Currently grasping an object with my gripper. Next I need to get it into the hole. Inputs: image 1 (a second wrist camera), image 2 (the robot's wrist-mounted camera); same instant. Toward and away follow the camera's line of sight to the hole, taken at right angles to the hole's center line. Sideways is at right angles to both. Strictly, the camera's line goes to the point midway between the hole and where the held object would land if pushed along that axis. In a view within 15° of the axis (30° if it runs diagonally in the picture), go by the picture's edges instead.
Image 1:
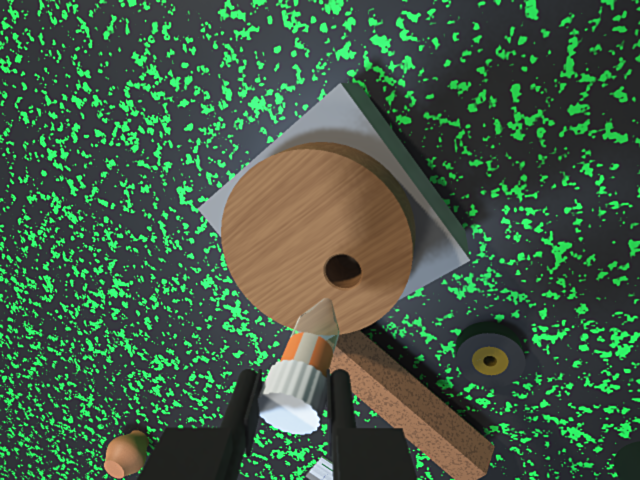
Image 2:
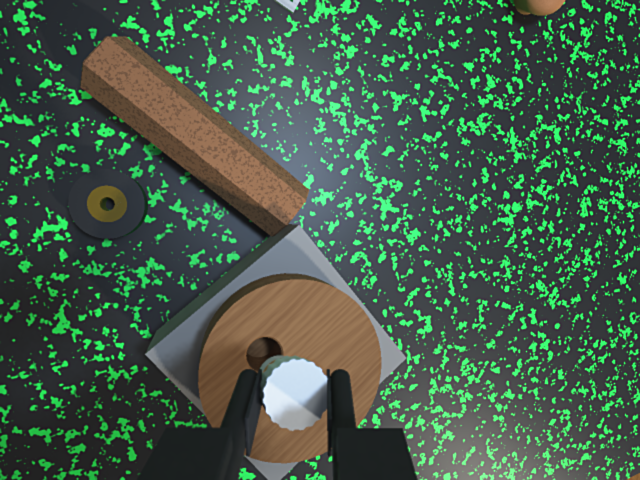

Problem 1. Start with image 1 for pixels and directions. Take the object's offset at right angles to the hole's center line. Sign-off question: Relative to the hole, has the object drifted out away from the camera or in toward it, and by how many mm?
Out away from the camera, 1 mm
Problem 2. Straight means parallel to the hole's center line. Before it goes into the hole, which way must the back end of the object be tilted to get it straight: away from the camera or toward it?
The back end must be tilted 12° toward the camera.
